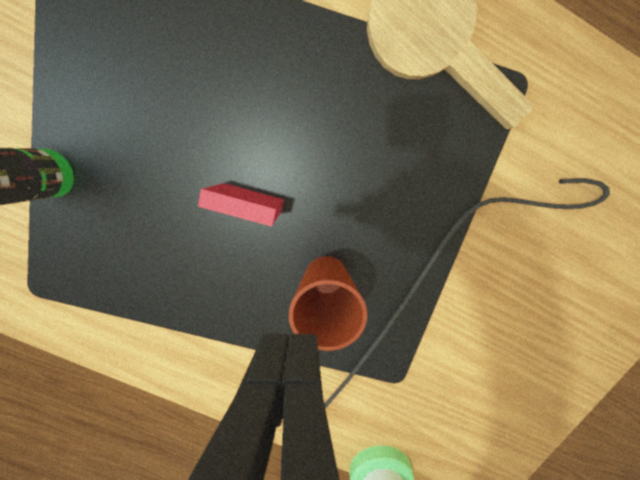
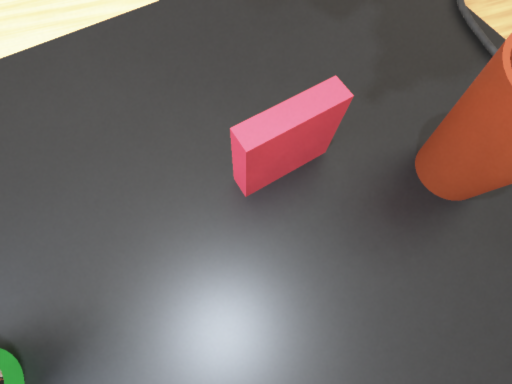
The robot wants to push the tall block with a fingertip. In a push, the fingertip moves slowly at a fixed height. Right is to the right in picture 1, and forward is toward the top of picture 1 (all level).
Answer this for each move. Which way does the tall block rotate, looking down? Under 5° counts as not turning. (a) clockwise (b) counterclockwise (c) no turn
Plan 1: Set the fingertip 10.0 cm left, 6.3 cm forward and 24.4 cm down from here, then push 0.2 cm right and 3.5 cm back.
b
